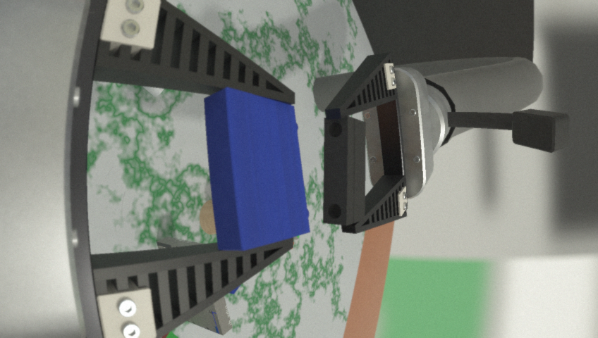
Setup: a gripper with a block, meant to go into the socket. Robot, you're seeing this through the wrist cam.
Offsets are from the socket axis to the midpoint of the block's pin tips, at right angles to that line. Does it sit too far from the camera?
Yes.
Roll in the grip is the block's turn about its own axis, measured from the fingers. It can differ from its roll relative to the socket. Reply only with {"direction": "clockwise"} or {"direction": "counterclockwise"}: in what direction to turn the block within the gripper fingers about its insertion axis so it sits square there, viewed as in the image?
{"direction": "clockwise"}
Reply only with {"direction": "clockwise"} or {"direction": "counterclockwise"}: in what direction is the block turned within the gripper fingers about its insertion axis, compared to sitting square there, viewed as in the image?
{"direction": "counterclockwise"}
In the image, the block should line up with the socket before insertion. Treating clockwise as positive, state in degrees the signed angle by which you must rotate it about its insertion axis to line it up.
+9°
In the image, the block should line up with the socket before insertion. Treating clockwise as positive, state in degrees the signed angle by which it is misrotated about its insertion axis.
-9°
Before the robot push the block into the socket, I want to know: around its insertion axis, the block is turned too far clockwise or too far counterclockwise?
Too far counterclockwise
